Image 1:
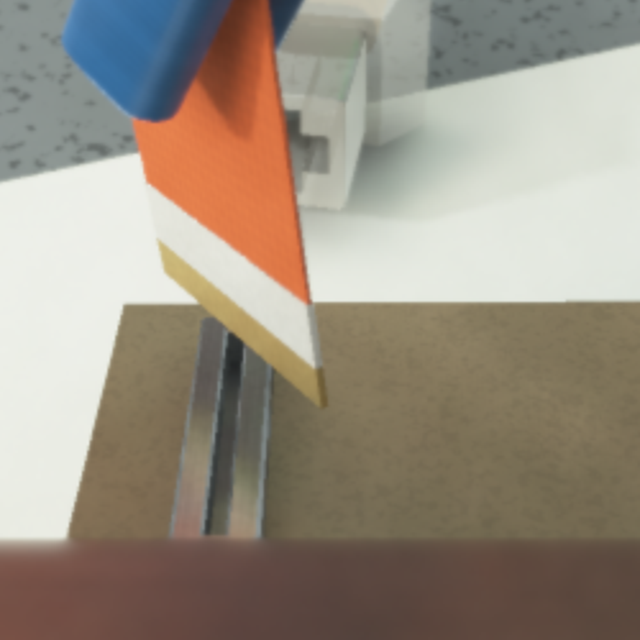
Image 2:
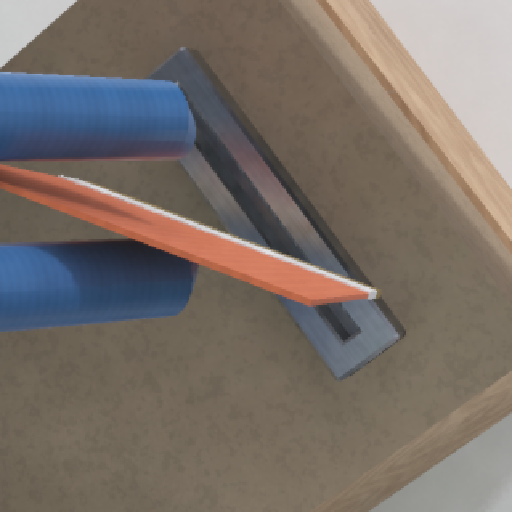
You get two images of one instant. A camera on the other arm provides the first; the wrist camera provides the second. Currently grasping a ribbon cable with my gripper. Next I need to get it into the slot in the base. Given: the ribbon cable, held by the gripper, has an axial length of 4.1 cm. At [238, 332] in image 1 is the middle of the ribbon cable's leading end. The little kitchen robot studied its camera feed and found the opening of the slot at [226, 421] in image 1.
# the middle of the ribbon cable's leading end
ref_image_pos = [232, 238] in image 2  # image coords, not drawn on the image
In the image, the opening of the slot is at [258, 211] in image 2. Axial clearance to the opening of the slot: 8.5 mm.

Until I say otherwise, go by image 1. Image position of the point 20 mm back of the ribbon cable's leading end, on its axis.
[201, 129]
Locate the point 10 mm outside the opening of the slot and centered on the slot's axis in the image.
[220, 330]
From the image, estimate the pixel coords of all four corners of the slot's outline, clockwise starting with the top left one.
[227, 330], [245, 330], [225, 533], [203, 533]
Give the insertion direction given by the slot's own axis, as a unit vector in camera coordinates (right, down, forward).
[0.03, 0.84, 0.54]
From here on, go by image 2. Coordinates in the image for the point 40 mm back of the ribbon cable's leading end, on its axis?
[100, 222]
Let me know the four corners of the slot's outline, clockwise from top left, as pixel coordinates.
[163, 97], [177, 85], [357, 331], [342, 342]
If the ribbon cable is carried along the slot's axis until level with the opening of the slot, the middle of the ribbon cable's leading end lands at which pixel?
[258, 235]
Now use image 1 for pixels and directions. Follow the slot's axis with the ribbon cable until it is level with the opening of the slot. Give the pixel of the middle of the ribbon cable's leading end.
[242, 409]
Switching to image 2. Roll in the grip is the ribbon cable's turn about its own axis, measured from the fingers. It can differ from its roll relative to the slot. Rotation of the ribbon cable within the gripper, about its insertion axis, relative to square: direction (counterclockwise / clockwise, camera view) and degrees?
clockwise, 20.9°
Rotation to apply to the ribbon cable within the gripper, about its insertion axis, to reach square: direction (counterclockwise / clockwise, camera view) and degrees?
counterclockwise, 20.9°
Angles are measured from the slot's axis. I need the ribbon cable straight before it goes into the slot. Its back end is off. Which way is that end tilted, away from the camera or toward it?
Toward the camera.
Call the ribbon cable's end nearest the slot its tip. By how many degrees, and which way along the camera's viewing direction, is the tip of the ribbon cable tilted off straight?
5.3° away from the camera
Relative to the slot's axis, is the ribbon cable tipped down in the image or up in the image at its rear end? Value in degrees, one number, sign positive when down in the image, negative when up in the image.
-3.3
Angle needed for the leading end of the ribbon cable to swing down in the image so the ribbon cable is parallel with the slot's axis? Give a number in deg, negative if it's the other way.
-3.3
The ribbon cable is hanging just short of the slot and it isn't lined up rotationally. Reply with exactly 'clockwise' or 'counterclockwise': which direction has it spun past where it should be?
counterclockwise
